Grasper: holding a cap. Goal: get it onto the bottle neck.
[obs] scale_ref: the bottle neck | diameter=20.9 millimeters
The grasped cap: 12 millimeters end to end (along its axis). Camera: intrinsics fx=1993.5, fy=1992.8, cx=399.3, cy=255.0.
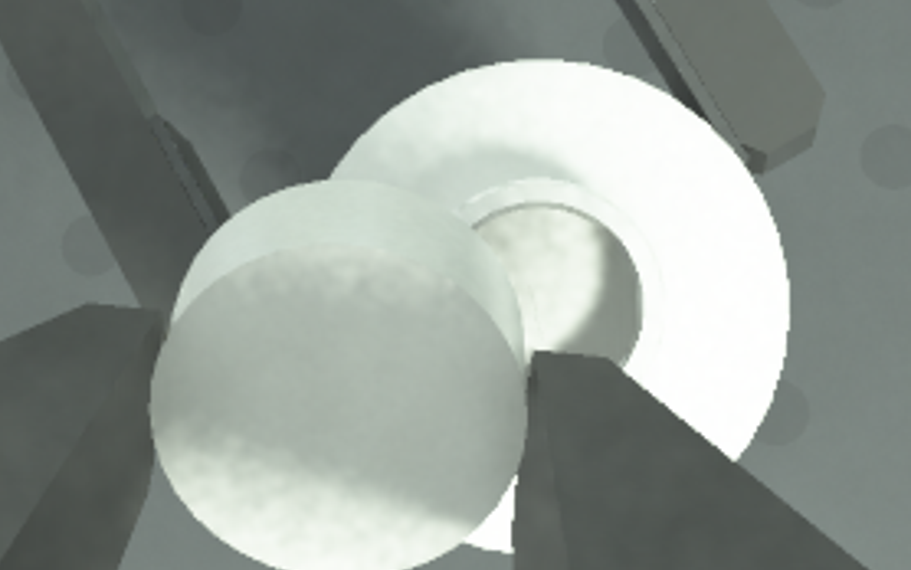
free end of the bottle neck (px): (538,305)
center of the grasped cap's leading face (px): (348,341)
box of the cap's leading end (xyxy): [175, 179, 523, 493]
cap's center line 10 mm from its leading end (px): (339,406)
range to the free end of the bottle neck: 16.3 cm
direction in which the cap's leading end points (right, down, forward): [0.04, -0.40, 0.92]

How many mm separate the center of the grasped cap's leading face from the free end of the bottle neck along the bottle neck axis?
Unclear when looking along the axis: roughly 7 to 25 mm. A side view would help.
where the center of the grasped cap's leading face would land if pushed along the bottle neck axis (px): (372,337)

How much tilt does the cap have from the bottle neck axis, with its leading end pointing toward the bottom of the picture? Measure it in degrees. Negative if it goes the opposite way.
-25

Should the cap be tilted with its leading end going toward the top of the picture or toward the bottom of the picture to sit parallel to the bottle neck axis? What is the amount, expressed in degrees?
25 degrees down

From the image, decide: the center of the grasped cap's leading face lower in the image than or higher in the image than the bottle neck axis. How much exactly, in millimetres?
3 mm lower

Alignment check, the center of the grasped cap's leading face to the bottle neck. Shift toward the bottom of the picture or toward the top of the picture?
up
